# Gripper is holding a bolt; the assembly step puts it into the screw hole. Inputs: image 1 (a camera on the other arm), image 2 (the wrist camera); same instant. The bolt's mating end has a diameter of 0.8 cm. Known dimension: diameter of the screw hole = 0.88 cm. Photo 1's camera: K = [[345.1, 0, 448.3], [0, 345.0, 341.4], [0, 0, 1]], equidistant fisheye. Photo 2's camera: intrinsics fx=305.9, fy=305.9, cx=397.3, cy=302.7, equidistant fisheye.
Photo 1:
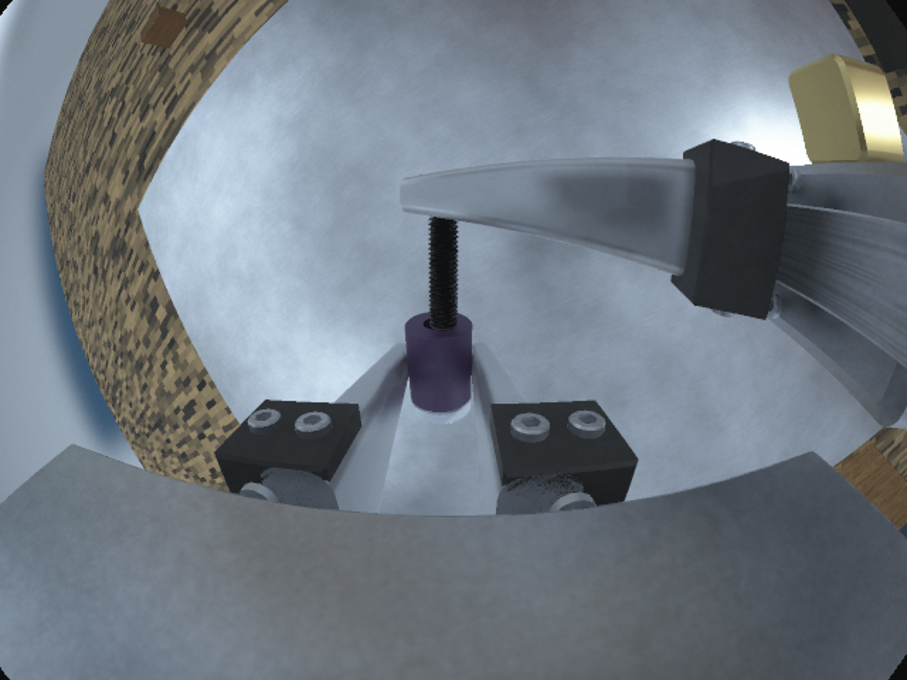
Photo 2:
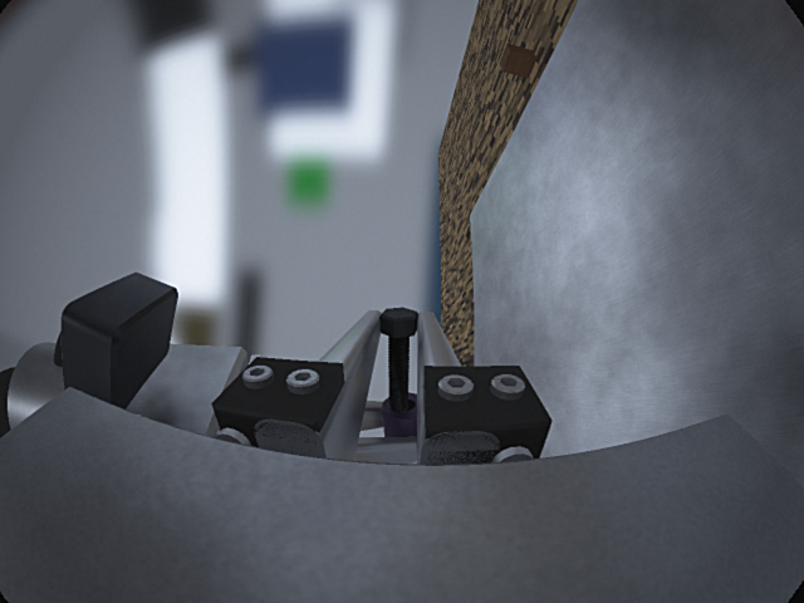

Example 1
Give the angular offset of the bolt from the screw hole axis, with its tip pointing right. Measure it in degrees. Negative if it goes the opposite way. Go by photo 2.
-3

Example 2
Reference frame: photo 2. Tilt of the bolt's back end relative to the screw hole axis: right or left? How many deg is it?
3° right

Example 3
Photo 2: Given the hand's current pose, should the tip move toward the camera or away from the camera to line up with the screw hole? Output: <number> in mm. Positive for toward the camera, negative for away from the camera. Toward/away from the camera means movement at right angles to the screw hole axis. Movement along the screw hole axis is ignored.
-2

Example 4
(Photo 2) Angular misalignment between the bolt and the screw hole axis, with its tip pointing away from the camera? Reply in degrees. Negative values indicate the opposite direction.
0
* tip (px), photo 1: (443, 325)
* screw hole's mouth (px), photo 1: (438, 323)
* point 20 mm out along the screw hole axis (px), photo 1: (436, 254)
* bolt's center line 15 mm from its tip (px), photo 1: (443, 272)
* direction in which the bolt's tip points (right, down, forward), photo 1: [0.00, 0.91, 0.41]
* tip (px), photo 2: (398, 407)
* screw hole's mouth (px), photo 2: (404, 404)
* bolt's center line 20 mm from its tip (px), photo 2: (398, 364)
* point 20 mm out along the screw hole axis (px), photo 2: (402, 362)
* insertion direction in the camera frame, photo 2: [0.05, 0.96, 0.29]
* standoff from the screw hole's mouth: 1 mm
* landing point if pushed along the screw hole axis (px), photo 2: (398, 408)
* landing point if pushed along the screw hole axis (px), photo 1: (443, 327)
